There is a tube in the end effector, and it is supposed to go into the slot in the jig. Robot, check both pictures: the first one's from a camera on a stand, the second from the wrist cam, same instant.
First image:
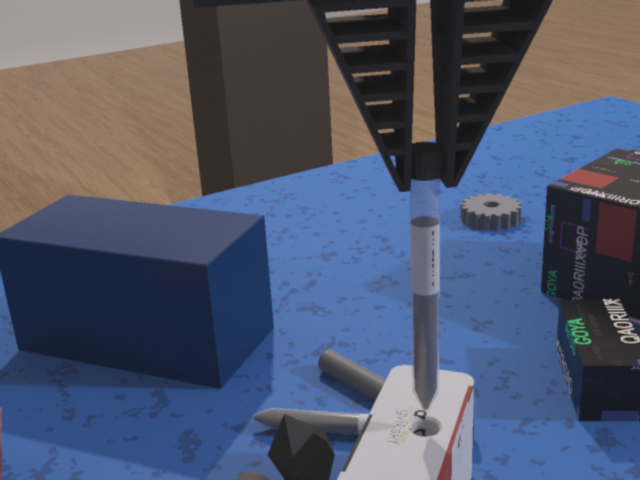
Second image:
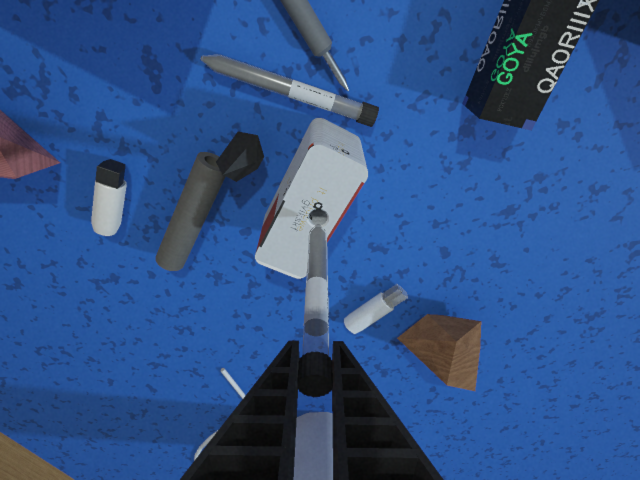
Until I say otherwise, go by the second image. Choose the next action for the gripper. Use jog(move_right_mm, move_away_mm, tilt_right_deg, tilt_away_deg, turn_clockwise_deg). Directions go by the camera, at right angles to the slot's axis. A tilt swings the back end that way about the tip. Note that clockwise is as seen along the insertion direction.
jog(-0.2, -0.2, 0, 0, 0)
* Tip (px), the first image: (425, 409)
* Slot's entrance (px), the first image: (425, 426)
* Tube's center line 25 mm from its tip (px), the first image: (425, 350)
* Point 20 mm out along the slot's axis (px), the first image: (424, 379)
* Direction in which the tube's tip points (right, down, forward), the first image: [0.05, 0.91, 0.41]
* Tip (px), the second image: (318, 225)
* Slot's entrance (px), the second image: (317, 218)
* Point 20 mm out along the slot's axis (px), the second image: (317, 238)
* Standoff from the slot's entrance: 7.4 mm
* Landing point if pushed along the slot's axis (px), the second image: (318, 218)
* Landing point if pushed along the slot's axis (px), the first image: (425, 426)

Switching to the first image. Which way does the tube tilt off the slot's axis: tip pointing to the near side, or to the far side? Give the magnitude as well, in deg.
0 degrees

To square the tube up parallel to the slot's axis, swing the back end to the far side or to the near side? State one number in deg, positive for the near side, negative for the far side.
0
